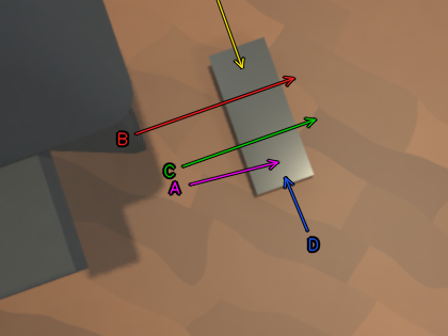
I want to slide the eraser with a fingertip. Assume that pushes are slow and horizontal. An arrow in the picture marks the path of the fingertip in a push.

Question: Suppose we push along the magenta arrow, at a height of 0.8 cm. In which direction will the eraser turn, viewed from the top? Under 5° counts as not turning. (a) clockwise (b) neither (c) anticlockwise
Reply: c
